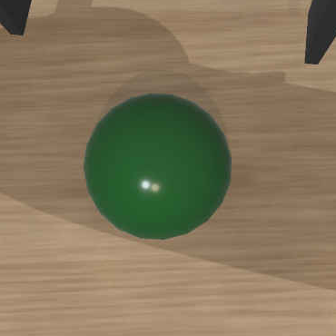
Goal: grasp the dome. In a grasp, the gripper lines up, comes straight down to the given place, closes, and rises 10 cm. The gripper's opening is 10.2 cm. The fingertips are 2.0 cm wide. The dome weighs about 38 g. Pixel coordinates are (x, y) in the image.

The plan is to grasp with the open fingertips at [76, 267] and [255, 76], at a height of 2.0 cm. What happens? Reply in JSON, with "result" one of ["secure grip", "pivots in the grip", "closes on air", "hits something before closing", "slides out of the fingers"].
{"result": "slides out of the fingers"}
